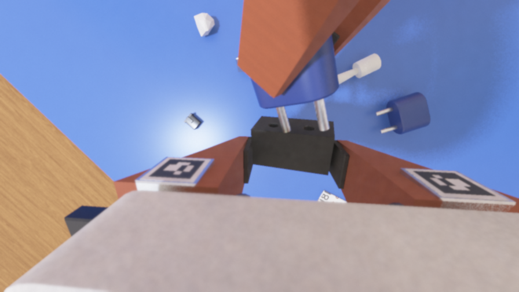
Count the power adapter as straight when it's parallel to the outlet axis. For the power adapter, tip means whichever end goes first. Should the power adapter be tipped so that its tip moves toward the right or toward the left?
Its tip should move toward the left.

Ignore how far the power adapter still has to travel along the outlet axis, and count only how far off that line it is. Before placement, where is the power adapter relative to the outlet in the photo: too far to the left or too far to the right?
It's too far to the right.

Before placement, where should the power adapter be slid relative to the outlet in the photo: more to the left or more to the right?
It should be slid more to the left.

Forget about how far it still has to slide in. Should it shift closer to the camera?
No

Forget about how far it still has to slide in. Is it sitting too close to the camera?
Yes

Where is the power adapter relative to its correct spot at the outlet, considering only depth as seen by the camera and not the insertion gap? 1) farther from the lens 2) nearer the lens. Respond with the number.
2

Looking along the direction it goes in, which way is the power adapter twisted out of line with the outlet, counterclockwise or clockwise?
It's twisted 16.6° clockwise out of line.

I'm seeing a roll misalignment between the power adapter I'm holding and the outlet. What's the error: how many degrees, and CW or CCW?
16.6° CW
